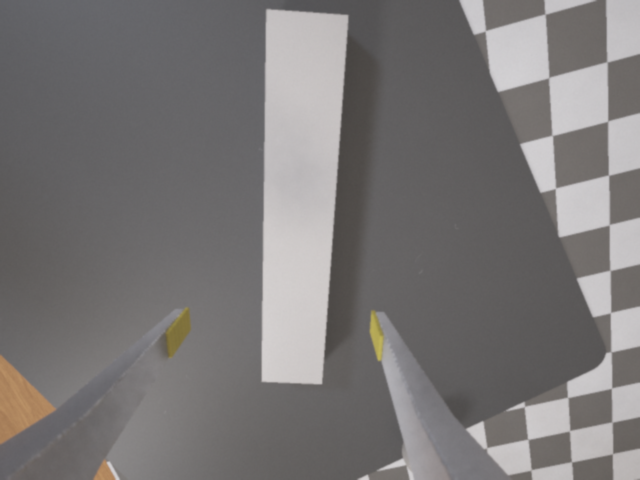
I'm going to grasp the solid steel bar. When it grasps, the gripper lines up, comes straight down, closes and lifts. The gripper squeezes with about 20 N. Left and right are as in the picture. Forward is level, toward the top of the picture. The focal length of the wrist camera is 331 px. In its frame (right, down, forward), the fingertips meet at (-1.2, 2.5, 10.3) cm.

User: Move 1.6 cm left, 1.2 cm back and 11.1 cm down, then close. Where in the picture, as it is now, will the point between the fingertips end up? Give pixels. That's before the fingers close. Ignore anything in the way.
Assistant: (275, 249)

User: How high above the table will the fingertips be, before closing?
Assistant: 0.1 cm

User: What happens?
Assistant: A finger hits the solid steel bar on the way in.

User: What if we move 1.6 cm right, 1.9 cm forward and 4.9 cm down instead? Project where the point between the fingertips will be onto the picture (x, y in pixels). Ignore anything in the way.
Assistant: (326, 224)

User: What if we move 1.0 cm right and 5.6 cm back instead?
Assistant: (314, 459)
